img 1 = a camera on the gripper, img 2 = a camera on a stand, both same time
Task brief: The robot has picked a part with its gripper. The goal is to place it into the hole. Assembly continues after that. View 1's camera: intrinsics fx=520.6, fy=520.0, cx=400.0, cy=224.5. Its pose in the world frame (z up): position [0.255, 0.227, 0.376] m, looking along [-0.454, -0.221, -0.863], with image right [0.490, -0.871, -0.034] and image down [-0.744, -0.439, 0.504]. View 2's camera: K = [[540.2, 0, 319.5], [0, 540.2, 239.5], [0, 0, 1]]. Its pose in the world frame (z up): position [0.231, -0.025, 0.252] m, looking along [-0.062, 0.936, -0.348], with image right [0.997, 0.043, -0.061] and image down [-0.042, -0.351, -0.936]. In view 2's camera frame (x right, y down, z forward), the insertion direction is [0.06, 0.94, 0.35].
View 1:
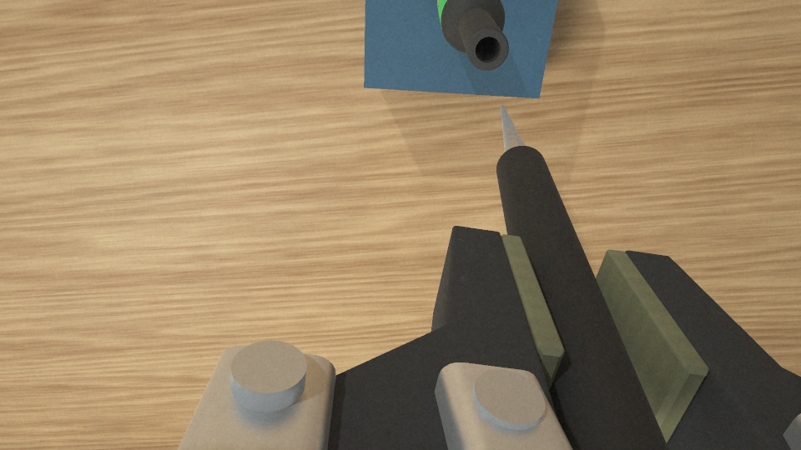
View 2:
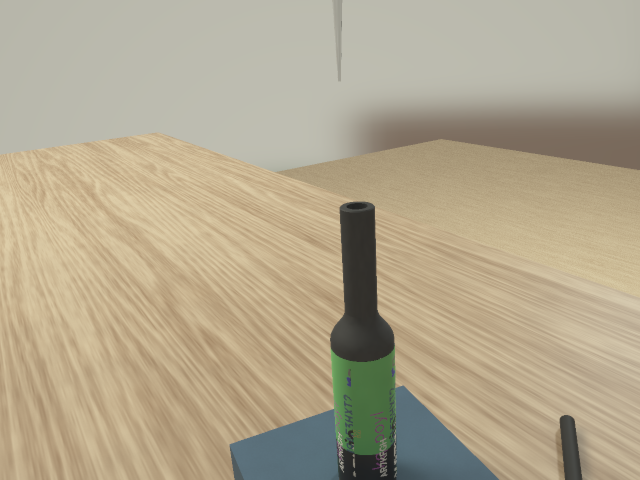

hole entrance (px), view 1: (488, 49)
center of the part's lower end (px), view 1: (502, 107)
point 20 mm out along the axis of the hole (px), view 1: (495, 63)
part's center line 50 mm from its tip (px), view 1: (522, 173)
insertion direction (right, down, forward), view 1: [0.03, -0.50, 0.86]
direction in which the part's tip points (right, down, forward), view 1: [0.10, -0.45, 0.89]
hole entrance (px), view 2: (357, 206)
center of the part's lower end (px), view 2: (339, 81)
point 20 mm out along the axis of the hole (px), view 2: (355, 157)
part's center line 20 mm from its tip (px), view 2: (337, 24)
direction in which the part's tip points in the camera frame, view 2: [0.04, 0.96, 0.27]
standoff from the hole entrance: 49.4 mm
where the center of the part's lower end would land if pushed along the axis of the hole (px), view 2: (345, 207)
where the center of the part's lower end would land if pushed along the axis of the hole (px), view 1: (483, 64)
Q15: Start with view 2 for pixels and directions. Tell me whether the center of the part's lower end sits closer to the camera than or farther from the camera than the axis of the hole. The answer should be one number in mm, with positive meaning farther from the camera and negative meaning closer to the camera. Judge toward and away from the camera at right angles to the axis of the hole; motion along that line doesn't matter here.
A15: -1.4
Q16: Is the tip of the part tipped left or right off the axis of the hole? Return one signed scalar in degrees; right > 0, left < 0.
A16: -1
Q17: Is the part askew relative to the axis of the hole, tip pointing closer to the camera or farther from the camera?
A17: closer
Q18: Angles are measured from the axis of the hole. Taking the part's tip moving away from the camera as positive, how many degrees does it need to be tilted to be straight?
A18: 5°
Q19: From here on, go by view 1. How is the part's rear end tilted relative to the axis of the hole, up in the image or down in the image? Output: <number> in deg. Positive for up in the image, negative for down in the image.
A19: 3
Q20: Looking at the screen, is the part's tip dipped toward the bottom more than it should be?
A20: Yes
